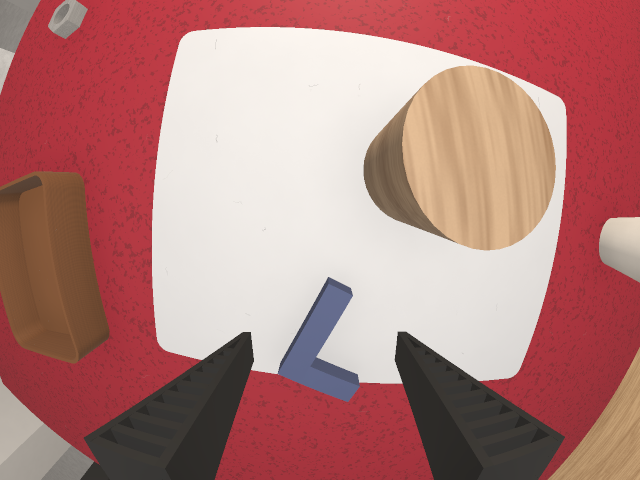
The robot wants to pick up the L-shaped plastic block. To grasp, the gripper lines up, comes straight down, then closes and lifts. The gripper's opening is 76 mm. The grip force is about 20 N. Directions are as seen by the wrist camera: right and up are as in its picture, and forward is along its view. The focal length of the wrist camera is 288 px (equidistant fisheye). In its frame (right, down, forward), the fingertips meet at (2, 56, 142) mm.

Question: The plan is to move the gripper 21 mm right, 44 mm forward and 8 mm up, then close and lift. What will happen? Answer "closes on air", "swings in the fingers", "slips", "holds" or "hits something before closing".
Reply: holds

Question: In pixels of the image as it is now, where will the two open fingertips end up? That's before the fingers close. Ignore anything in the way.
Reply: (297, 312) and (409, 310)

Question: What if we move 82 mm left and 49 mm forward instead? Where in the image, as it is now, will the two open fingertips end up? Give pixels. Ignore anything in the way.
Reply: (165, 314) and (260, 321)

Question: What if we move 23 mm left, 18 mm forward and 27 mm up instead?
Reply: (219, 290) and (350, 292)

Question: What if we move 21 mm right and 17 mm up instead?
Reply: (291, 317) and (435, 313)
